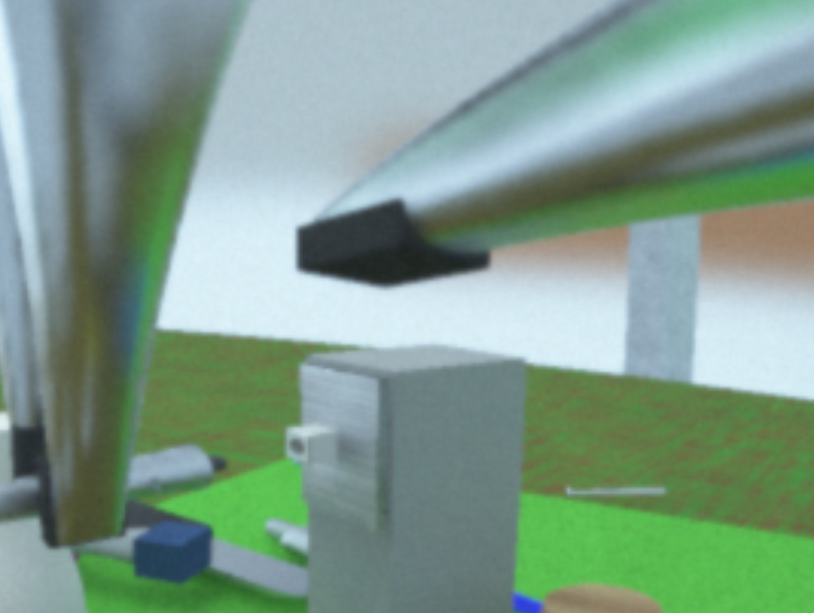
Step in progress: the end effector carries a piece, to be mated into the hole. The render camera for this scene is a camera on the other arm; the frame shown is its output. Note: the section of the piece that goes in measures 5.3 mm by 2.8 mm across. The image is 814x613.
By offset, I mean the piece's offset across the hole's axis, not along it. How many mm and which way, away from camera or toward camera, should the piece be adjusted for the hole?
2.8 mm toward the camera.
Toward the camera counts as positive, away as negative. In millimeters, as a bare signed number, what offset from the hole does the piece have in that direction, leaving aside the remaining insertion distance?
-2.8
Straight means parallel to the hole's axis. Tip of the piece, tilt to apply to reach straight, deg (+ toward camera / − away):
4°
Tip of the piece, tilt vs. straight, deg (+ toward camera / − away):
-4°
